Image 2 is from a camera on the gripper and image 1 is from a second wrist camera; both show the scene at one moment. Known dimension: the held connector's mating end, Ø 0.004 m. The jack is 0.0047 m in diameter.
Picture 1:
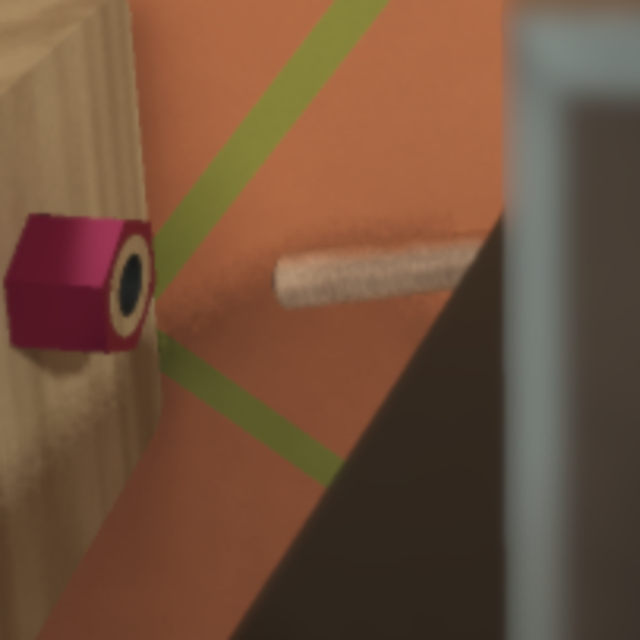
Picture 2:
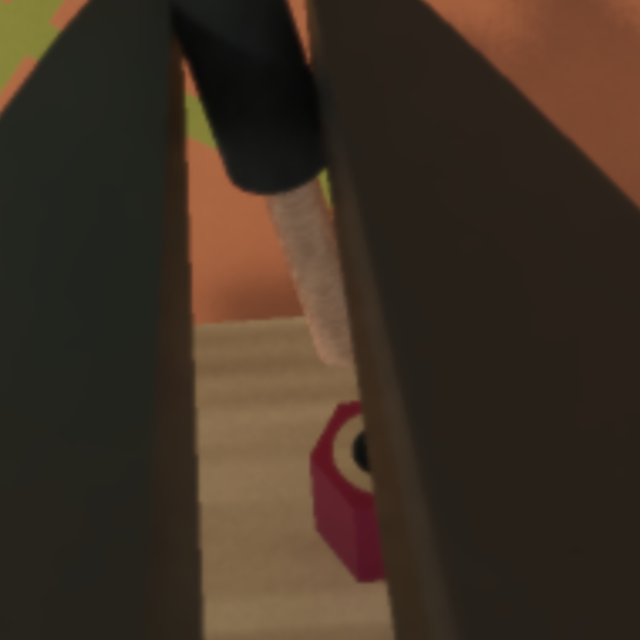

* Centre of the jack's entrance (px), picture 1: (130, 285)
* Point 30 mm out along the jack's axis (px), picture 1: (524, 311)
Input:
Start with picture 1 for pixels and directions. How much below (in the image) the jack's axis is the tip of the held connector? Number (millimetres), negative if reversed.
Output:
-0.9
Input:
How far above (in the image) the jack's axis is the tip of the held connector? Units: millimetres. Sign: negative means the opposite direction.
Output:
0.9
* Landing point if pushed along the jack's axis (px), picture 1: (117, 272)
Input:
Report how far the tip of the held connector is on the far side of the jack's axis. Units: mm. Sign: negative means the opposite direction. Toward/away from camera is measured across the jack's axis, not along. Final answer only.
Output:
-2.9
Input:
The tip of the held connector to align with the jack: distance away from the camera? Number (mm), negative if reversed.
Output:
2.9
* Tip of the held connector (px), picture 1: (278, 282)
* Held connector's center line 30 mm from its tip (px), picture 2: (229, 10)
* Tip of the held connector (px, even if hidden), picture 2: (346, 350)
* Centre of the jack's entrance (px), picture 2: (383, 451)
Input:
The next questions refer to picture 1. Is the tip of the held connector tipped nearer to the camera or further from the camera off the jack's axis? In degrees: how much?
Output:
Further, 6.4 deg
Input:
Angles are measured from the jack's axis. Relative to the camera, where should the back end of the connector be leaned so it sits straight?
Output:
Away from the camera
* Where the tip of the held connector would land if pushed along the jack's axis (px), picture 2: (355, 475)
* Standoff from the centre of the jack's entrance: 12.2 mm
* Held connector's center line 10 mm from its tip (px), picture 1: (409, 267)
